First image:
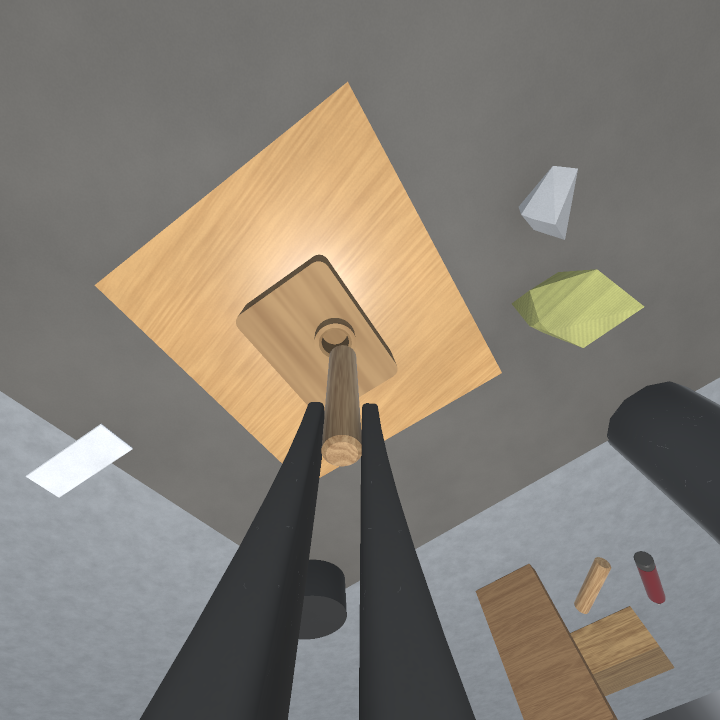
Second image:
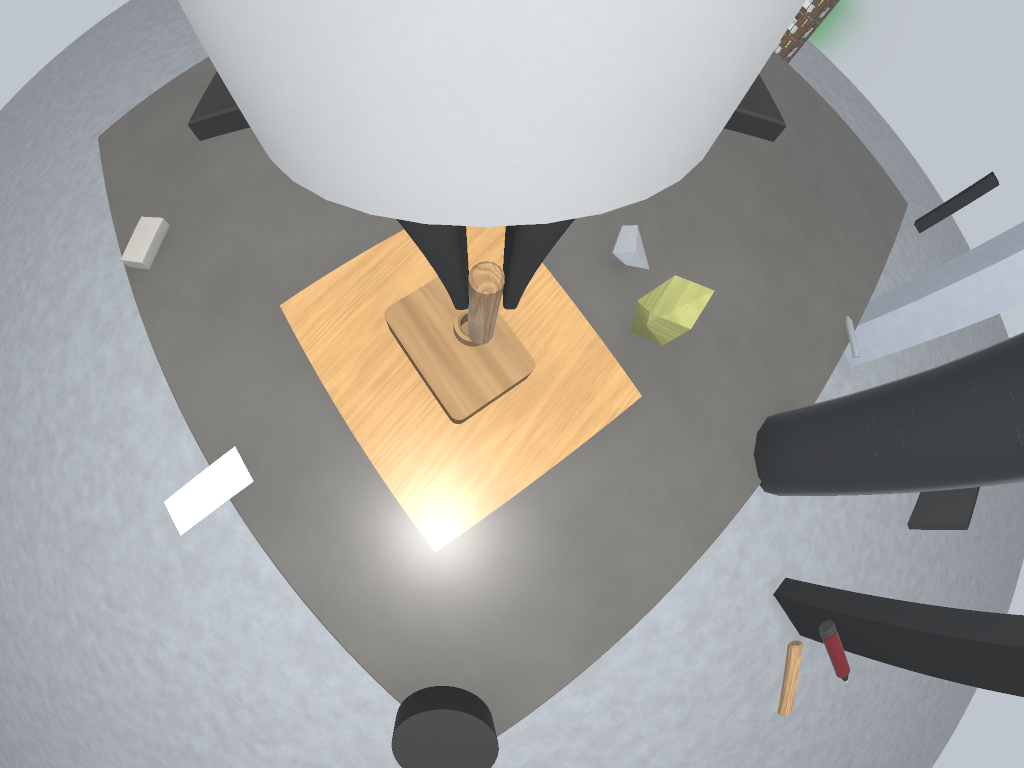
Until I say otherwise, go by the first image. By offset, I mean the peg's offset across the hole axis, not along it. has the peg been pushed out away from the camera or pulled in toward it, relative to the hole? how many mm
pushed out away from the camera, 6.2 mm

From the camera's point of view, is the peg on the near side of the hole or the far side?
The far side.

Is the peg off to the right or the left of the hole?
It's off to the right.

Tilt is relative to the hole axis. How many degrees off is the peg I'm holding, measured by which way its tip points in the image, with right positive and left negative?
3°

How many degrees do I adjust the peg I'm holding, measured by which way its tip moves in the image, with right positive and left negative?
-3°

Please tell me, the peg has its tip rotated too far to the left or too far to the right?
Too far to the right.
